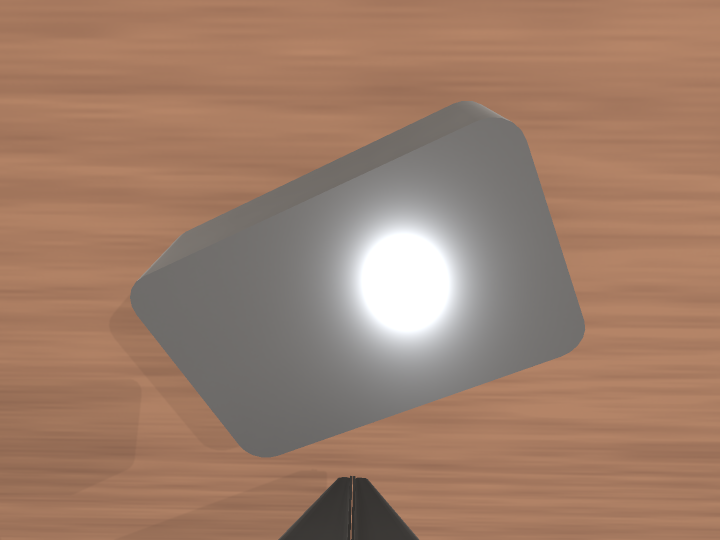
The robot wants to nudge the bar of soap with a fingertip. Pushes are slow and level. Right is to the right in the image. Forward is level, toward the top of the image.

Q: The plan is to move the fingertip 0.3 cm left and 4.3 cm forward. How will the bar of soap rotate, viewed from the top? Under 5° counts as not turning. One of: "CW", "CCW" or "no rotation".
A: CW

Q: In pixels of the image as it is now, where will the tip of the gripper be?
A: [337, 354]

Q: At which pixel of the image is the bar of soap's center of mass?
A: [360, 290]

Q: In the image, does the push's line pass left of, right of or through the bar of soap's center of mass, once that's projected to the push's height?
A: Left of it
